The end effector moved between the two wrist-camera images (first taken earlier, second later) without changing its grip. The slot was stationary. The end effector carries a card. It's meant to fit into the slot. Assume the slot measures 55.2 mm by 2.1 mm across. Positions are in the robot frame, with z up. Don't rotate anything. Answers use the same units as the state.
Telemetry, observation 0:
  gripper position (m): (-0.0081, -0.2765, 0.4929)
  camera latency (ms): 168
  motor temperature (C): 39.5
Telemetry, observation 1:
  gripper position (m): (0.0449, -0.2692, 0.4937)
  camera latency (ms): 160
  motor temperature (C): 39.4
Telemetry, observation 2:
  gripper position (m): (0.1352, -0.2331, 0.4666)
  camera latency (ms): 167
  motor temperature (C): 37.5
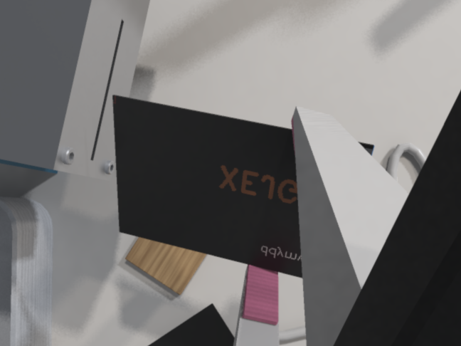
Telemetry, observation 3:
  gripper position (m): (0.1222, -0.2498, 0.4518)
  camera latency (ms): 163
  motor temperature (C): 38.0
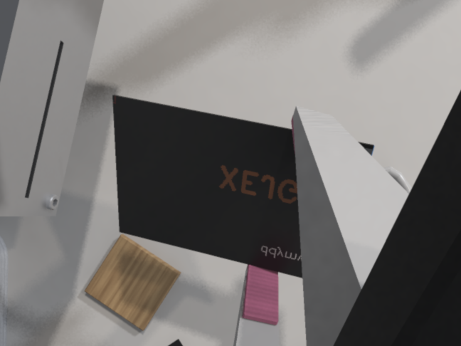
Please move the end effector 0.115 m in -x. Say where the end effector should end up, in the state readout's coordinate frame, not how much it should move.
(0.0072, -0.2498, 0.4518)
